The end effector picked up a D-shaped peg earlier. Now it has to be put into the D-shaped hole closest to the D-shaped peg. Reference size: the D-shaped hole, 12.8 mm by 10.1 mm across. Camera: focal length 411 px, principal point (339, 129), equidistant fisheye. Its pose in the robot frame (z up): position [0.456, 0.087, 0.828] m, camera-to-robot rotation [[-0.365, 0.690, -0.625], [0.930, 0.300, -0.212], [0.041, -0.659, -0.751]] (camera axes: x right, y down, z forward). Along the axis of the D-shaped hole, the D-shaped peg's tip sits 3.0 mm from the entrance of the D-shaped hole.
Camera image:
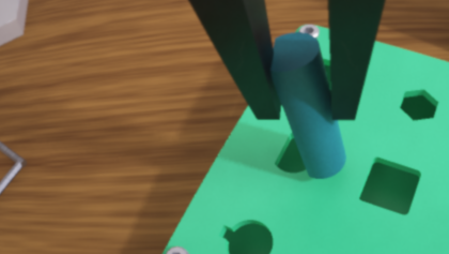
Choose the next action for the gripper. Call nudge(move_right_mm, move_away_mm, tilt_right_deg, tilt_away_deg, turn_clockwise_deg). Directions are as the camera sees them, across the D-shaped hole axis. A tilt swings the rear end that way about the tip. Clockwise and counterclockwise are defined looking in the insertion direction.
nudge(-7.3, 5.3, 6, -9, 22)

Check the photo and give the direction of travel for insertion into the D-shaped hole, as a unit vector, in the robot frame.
[-0.16, 0.00, -0.99]

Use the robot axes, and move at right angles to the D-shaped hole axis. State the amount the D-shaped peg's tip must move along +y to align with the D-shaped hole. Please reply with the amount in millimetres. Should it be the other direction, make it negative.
-9

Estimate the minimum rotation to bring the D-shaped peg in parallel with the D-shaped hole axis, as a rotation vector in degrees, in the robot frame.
[-10, 4, 2]
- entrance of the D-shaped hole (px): (294, 152)
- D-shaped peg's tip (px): (322, 159)
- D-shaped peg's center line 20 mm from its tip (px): (306, 107)
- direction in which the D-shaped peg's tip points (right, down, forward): [0.16, 0.64, 0.75]
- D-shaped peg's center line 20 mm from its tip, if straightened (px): (318, 116)
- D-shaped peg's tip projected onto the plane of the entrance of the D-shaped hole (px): (323, 164)
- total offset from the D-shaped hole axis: 9 mm
